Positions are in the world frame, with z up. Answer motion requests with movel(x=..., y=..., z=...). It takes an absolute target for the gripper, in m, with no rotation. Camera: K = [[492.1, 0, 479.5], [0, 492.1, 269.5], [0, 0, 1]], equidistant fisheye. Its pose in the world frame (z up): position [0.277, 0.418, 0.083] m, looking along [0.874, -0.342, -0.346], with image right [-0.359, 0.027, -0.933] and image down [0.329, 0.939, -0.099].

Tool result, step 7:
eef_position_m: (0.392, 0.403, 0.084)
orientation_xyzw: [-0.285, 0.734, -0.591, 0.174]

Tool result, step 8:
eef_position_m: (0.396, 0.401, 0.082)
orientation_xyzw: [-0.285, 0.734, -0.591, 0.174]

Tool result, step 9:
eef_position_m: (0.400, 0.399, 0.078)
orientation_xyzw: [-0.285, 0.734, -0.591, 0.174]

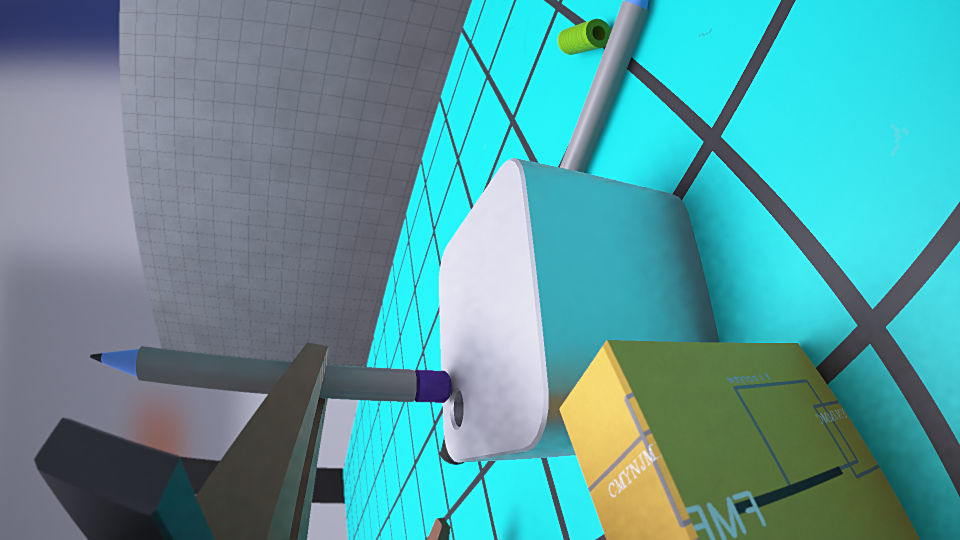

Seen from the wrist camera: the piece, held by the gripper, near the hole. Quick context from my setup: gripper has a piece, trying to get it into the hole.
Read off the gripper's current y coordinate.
0.399
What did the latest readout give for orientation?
[-0.285, 0.734, -0.591, 0.174]
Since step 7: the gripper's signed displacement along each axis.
(0.008, -0.004, -0.006)
